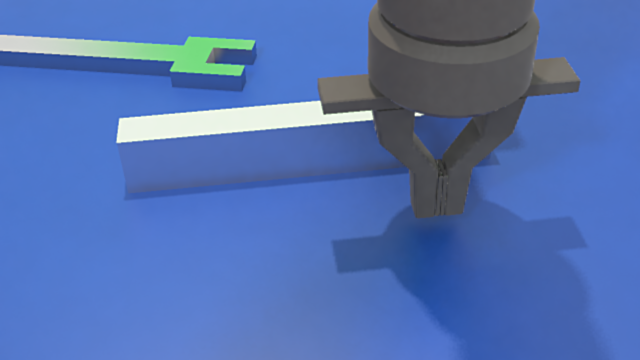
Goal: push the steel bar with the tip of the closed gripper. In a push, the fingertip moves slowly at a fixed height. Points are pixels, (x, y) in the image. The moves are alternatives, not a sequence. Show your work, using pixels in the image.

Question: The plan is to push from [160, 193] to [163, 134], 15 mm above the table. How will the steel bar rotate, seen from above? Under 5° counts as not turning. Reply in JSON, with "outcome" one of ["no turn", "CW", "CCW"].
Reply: Center of mass: [309, 139]
Looking along the push, its line passes 68 mm left of the center of mass.
Pushing on the left turns it clockwise.
Answer: {"outcome": "CW"}

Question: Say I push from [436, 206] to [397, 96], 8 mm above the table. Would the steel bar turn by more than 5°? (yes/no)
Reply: Center of mass: [309, 139]
Looking along the push, its line passes 50 mm right of the center of mass.
Pushing on the right turns it counterclockwise.
Answer: yes

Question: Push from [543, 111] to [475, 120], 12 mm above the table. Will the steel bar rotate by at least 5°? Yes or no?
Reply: Center of mass: [309, 139]
The line of the push goes through the center of mass.
That leaves almost no lever to turn it.
Answer: No

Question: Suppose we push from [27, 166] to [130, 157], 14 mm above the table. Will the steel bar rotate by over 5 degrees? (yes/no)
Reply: Center of mass: [309, 139]
The line of the push goes through the center of mass.
That leaves almost no lever to turn it.
Answer: no
